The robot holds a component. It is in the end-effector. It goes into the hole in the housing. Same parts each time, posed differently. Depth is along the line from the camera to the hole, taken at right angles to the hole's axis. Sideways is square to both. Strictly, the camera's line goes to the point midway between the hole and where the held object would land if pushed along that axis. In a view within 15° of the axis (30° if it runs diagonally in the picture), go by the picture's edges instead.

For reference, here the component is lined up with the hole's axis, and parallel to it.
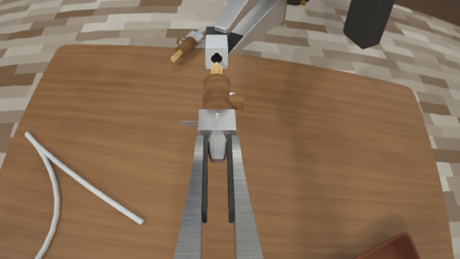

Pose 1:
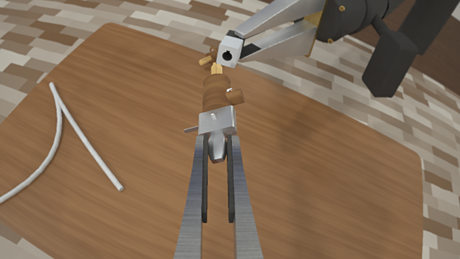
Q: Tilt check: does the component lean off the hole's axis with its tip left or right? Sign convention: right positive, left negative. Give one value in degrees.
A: -17.2
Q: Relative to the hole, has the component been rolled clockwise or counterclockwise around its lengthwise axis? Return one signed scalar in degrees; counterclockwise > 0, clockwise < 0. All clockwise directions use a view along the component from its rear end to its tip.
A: 28.5

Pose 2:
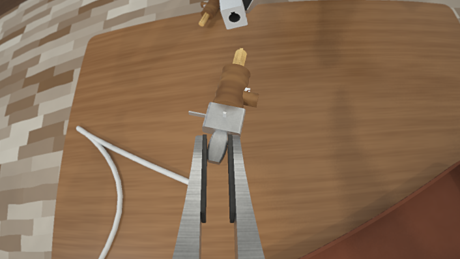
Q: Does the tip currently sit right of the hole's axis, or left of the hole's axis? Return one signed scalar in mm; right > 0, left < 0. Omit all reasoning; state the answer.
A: 0.6
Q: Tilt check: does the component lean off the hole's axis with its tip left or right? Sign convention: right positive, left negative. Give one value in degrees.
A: 16.0
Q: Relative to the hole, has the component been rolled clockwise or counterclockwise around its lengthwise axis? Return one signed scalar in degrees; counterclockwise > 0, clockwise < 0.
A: -16.4

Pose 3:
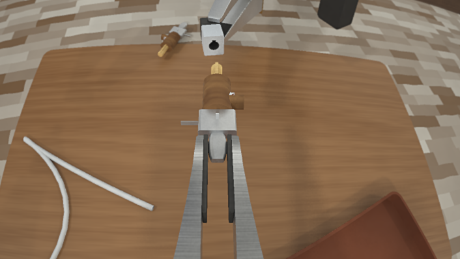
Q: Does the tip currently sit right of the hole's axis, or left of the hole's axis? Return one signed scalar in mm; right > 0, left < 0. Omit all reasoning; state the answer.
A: -1.3
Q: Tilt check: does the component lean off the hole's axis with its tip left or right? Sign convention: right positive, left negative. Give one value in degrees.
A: 7.3
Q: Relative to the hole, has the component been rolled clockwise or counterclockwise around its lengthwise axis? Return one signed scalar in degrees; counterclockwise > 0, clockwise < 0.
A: 0.0

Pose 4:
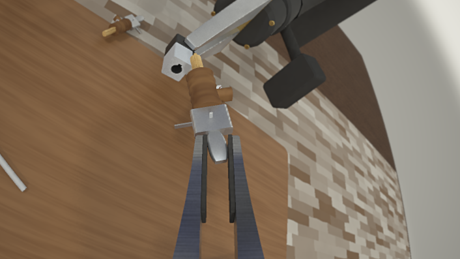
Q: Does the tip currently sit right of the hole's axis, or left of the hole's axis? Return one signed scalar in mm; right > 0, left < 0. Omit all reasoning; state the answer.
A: 9.5
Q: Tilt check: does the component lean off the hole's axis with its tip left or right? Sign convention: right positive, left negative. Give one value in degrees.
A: -11.4
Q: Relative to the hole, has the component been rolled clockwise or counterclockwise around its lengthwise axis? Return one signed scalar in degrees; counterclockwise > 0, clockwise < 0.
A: 38.0
